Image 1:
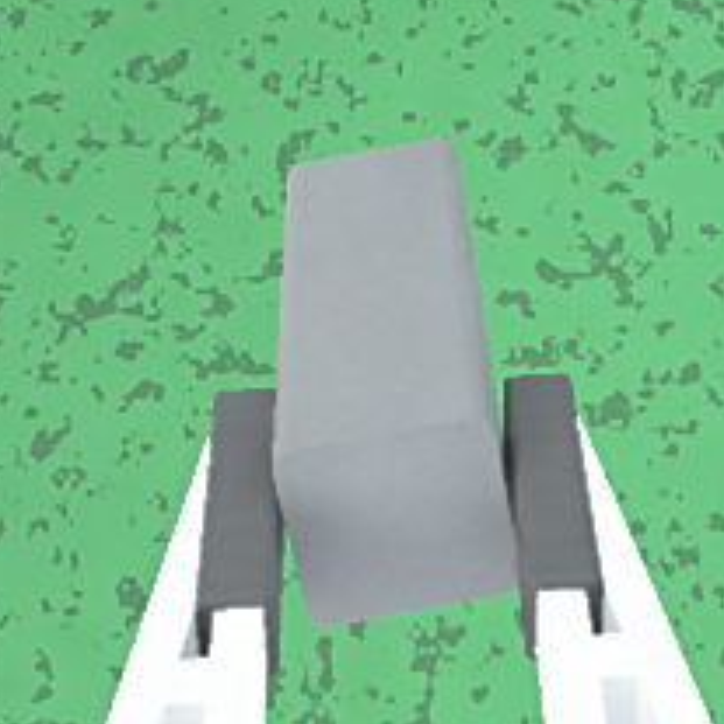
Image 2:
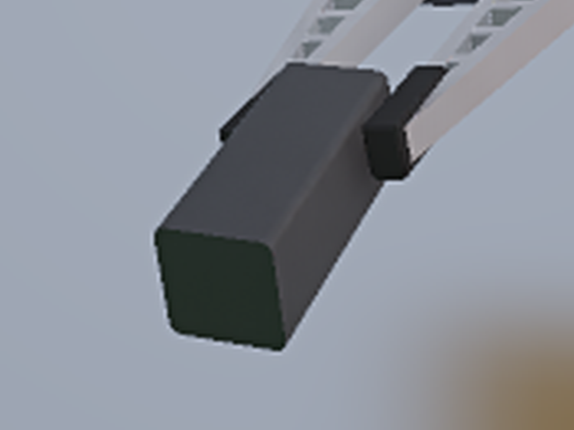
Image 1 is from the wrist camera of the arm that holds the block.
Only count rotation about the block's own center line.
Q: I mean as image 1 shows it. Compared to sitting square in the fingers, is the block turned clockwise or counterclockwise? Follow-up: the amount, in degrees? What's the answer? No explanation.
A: 8.5° counterclockwise
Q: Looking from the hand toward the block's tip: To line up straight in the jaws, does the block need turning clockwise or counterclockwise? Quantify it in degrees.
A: 8.5° clockwise
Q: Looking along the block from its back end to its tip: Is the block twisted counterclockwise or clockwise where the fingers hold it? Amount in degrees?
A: 8.5° counterclockwise
